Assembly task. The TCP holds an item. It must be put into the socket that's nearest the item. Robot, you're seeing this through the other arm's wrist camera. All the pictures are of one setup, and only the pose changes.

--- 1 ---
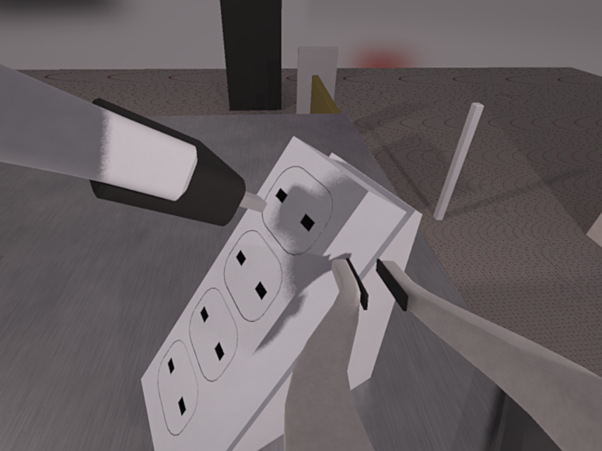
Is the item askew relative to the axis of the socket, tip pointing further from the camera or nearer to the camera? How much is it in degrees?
2° further
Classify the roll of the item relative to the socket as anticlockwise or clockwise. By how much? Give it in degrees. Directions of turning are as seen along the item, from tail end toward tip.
5° anticlockwise
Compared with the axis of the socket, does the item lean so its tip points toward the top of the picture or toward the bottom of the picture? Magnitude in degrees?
1° up
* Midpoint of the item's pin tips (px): (247, 191)
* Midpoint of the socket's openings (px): (293, 208)

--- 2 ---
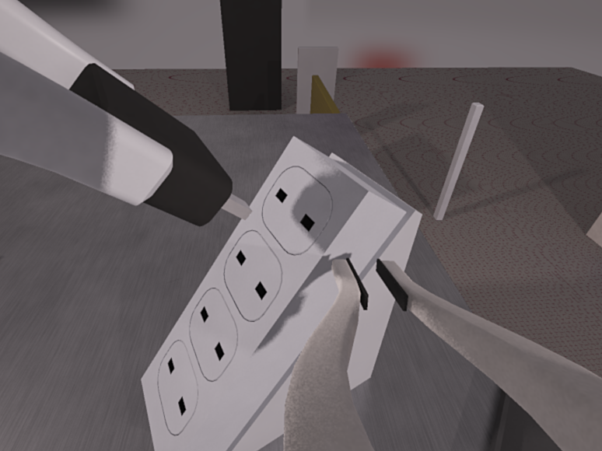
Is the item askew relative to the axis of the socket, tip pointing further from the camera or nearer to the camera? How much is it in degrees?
3° further
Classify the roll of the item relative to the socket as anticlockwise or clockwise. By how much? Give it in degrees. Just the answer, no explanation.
1° clockwise
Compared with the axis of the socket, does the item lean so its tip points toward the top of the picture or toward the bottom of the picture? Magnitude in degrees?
9° down
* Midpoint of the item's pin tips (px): (234, 195)
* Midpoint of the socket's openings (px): (293, 208)

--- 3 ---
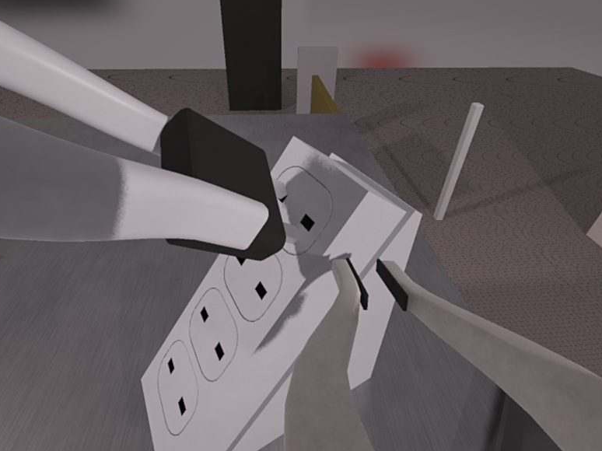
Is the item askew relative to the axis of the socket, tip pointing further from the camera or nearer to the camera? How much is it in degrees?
5° further
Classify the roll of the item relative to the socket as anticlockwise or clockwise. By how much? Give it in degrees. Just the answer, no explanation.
27° clockwise
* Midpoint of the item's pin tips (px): (288, 212)
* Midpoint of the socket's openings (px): (293, 208)

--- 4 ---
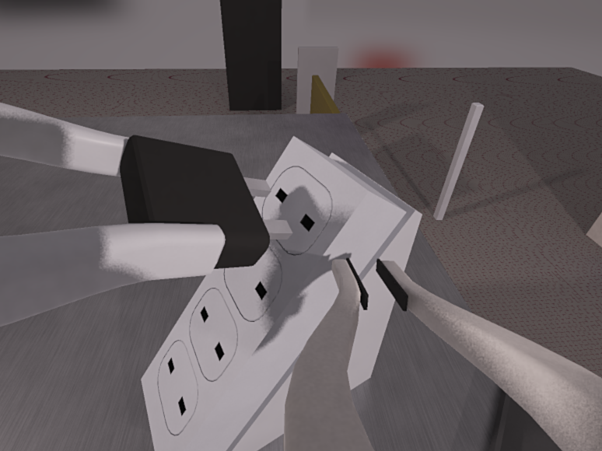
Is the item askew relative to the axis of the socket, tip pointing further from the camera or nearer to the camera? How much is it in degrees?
1° nearer
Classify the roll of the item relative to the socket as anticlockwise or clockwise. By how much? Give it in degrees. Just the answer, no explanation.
17° clockwise
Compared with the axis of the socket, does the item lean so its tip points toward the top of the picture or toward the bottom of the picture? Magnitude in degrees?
12° up
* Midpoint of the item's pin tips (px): (277, 208)
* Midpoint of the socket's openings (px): (293, 208)

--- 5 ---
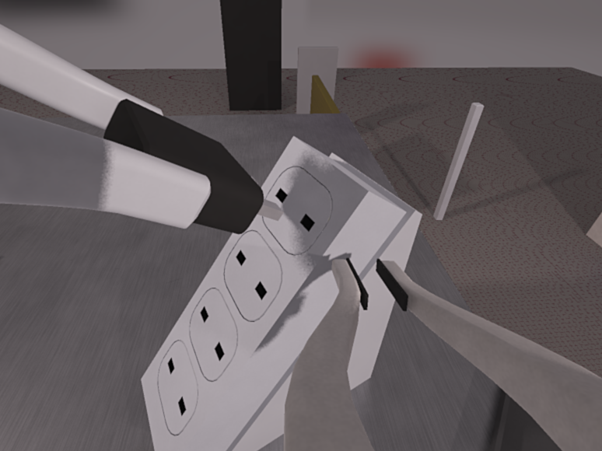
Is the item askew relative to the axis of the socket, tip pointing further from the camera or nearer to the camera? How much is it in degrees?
0°
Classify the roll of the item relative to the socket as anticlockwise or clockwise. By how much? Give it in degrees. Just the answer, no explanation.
0°
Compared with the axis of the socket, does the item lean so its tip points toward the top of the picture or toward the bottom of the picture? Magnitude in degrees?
0°
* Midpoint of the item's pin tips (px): (264, 197)
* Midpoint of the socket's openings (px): (293, 208)
